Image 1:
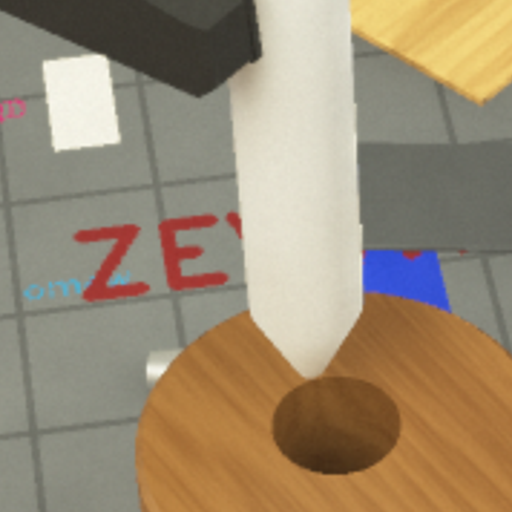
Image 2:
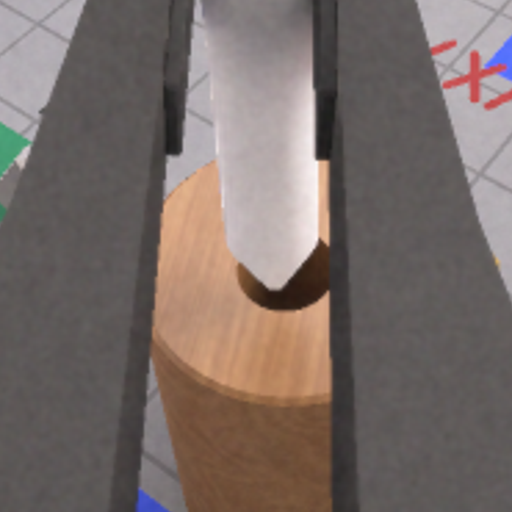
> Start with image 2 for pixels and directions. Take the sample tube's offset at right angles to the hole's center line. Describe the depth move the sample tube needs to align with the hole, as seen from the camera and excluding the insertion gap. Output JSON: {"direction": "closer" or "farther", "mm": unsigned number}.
{"direction": "farther", "mm": 5}
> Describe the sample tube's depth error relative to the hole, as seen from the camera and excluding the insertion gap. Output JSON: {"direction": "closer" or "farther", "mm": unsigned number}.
{"direction": "closer", "mm": 5}
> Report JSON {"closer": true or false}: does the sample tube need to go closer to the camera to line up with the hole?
{"closer": false}
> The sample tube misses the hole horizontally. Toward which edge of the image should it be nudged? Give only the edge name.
right
